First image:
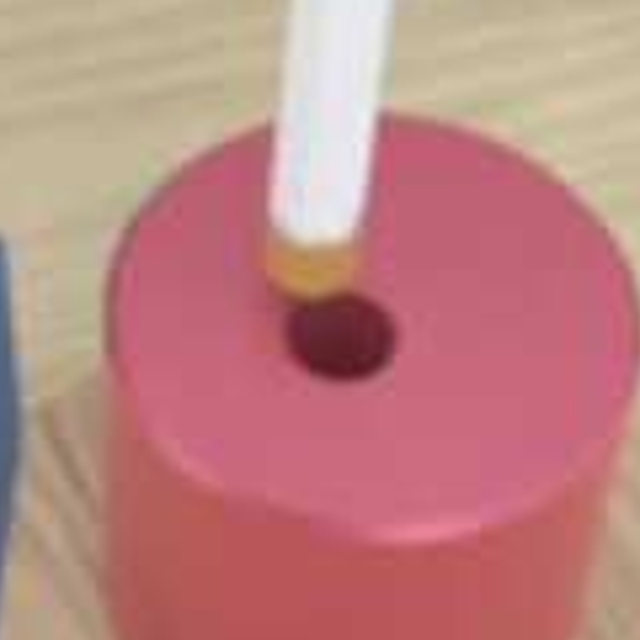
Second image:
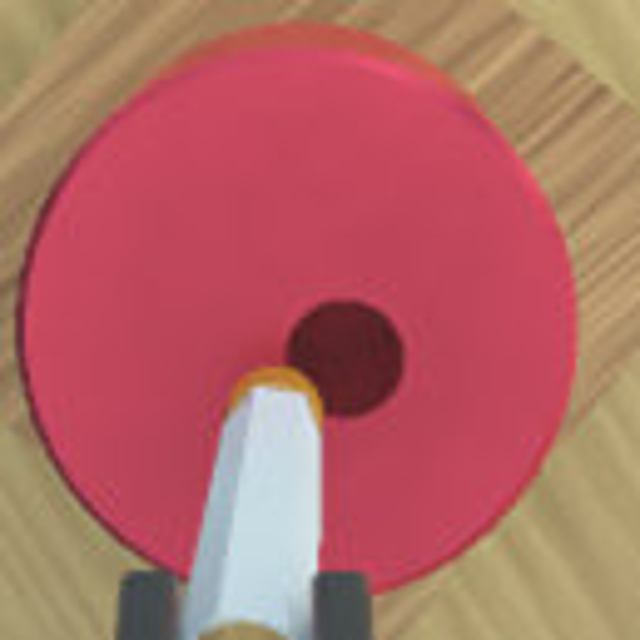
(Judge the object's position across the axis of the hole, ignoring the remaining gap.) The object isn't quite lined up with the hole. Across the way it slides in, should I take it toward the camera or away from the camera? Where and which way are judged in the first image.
toward
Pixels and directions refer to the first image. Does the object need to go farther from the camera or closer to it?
Closer to the camera, by 7 mm.
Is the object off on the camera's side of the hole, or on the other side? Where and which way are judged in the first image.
the other side
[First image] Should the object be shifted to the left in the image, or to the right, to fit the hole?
It should be shifted to the right.
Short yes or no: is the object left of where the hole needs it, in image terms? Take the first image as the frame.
Yes
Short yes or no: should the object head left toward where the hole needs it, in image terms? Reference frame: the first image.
No
